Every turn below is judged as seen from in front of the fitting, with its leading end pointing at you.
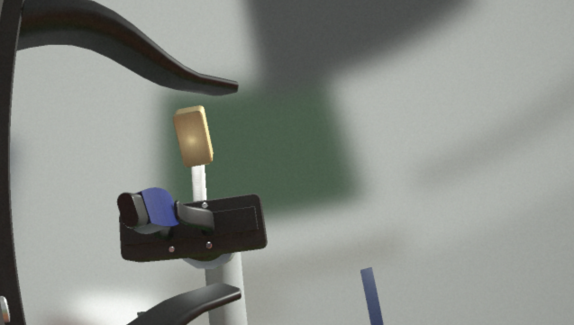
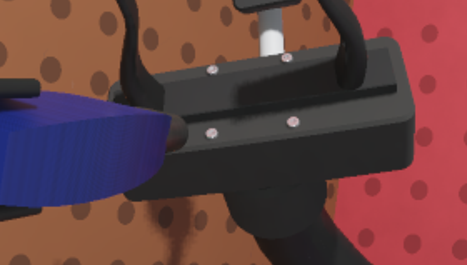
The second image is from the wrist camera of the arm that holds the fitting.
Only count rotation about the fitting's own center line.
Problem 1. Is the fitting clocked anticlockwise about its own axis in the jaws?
Yes

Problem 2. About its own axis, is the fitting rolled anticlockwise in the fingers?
Yes
